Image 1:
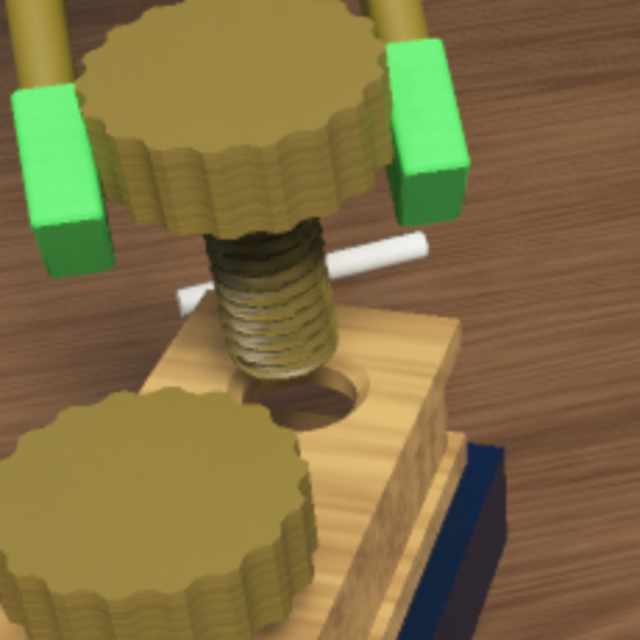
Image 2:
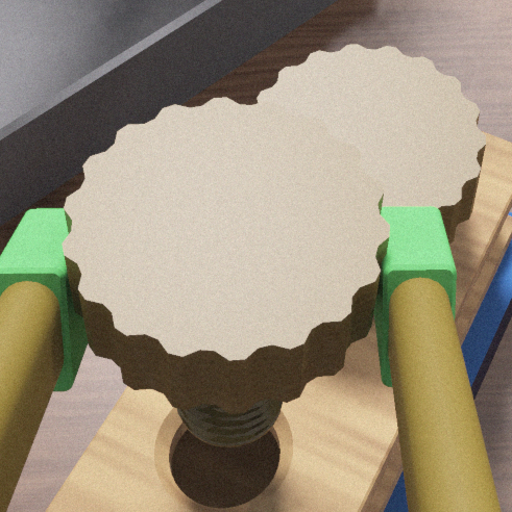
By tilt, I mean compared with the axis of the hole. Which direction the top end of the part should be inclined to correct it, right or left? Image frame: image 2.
It should be inclined to the left.

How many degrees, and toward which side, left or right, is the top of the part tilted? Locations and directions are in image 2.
3.3 degrees, right

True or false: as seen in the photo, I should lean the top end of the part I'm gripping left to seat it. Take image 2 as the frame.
True

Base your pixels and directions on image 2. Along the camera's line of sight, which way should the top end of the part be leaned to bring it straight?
Toward the camera

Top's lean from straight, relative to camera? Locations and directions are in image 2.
2.8° away from the camera.

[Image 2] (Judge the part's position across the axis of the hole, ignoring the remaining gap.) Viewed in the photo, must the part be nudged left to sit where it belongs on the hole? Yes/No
Yes

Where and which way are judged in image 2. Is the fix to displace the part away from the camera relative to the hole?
No

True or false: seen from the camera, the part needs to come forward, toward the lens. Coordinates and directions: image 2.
True
